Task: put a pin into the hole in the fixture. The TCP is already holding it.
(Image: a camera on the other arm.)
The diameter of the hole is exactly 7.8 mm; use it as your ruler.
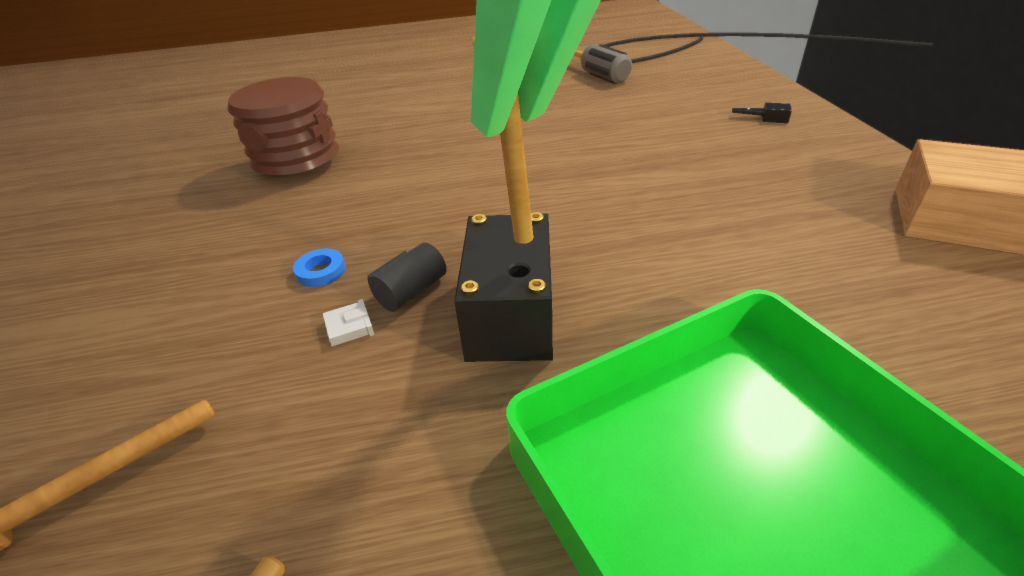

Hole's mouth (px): (518, 269)
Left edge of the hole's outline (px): (508, 270)
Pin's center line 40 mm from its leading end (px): (512, 142)
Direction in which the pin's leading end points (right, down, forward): [0.11, 0.75, 0.65]
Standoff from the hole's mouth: 12.1 mm
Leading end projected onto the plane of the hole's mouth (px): (525, 265)
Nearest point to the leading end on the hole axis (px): (517, 244)

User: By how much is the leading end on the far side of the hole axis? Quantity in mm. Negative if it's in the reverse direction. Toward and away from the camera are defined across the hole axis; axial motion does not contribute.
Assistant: +2.7

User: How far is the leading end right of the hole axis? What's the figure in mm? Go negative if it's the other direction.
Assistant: +2.7

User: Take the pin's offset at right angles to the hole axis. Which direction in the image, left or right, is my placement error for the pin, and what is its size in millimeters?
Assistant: Right, 2.7 mm
